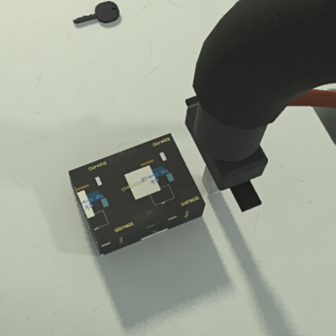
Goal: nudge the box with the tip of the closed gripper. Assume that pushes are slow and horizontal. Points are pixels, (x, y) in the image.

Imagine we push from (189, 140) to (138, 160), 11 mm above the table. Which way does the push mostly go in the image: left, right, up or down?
left

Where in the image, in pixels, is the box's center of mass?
(136, 193)

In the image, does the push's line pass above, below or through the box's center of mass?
Above it

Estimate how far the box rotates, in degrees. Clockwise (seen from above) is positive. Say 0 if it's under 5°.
-20
